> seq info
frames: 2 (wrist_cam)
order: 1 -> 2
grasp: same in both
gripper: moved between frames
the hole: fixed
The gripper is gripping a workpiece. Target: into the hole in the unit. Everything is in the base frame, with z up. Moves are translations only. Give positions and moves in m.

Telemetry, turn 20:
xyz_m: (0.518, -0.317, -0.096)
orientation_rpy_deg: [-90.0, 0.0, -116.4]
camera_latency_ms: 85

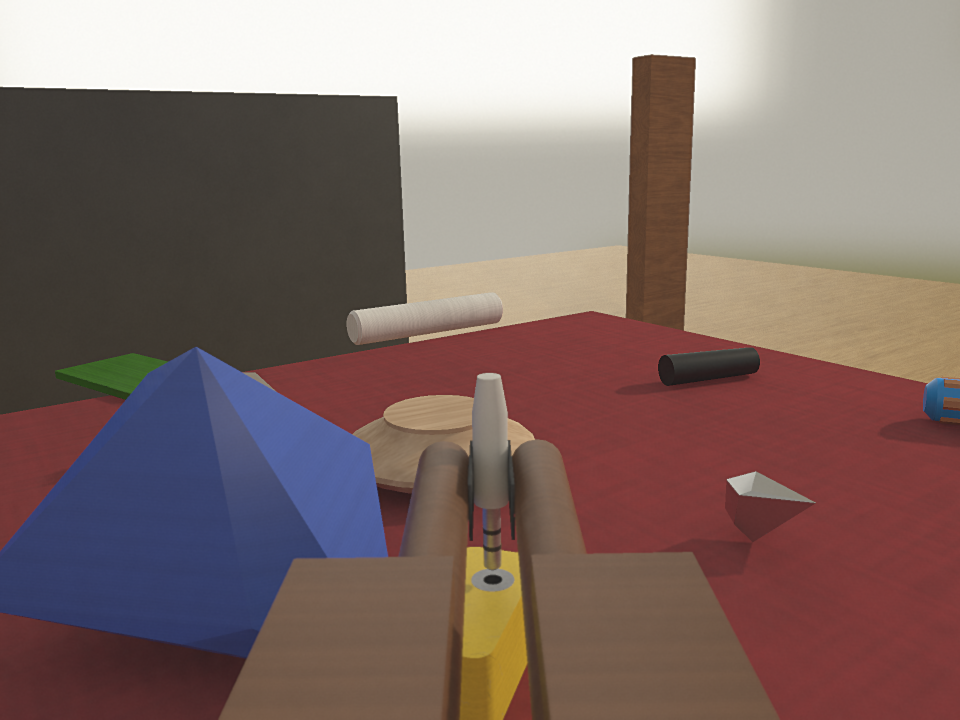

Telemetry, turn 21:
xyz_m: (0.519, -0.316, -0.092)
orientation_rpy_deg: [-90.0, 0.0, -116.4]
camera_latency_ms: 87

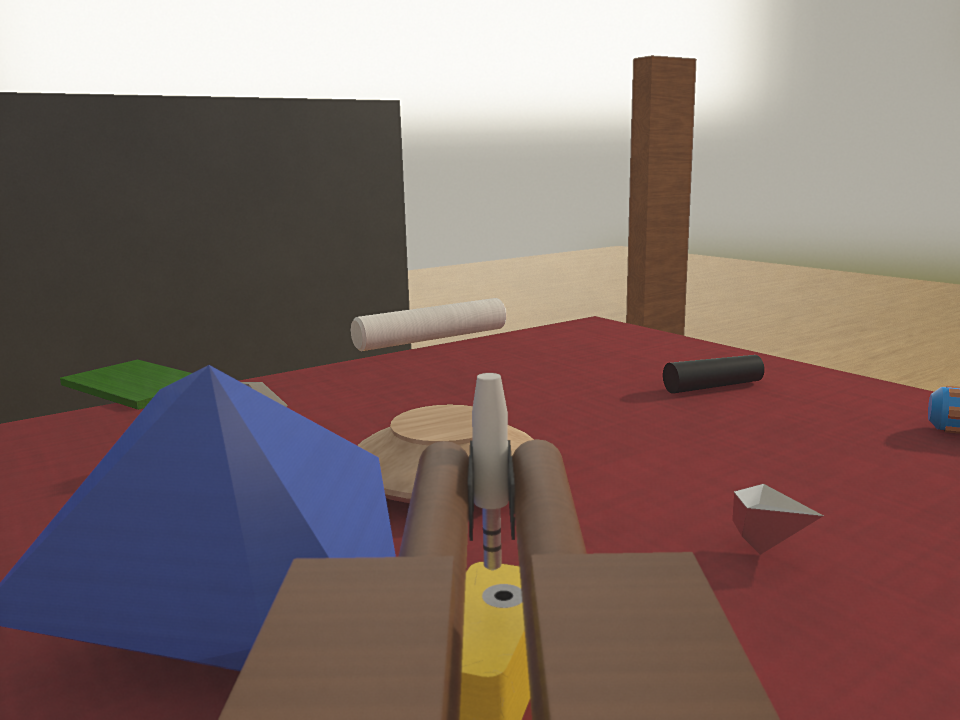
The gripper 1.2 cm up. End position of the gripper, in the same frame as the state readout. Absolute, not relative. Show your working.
Now at (0.519, -0.316, -0.092)
Move by (0.000, 0.000, 0.012)
x: 0.519 + 0.000 = 0.519
y: -0.316 + 0.000 = -0.316
z: -0.092 + 0.012 = -0.080
Answer: (0.519, -0.316, -0.080)

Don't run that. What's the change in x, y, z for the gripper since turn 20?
(0.001, 0.001, 0.004)
